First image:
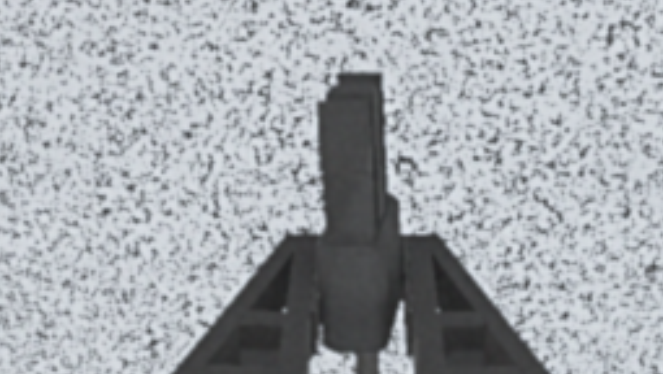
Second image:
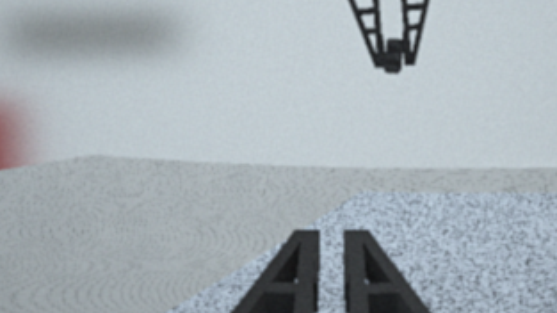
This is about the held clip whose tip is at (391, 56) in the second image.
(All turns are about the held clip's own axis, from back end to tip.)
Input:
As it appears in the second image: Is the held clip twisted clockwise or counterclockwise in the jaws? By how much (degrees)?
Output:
9.6° clockwise
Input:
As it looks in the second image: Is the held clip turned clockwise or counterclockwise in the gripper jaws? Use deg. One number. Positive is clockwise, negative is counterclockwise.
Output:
+9.6
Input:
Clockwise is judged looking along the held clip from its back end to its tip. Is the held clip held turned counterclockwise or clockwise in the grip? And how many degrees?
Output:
9.6° counterclockwise
